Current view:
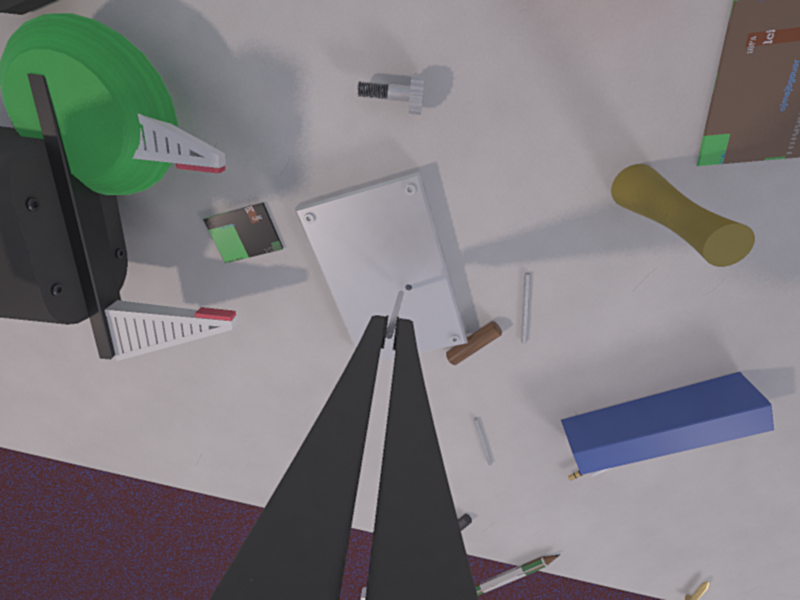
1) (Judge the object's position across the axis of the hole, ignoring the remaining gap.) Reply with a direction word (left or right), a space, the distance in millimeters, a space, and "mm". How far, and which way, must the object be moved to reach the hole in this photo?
right 3.1 mm
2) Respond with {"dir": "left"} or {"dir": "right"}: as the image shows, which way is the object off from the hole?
{"dir": "left"}
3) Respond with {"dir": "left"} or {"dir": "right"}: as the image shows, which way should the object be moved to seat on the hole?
{"dir": "right"}
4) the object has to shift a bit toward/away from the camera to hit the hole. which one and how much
toward, 1.5 mm
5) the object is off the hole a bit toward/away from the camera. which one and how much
away, 1.5 mm
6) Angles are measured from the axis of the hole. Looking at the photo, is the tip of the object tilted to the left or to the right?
To the right.
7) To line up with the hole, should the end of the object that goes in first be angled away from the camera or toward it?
toward
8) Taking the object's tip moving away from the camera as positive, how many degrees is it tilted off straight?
4°
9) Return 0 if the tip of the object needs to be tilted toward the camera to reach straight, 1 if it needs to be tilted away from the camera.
0
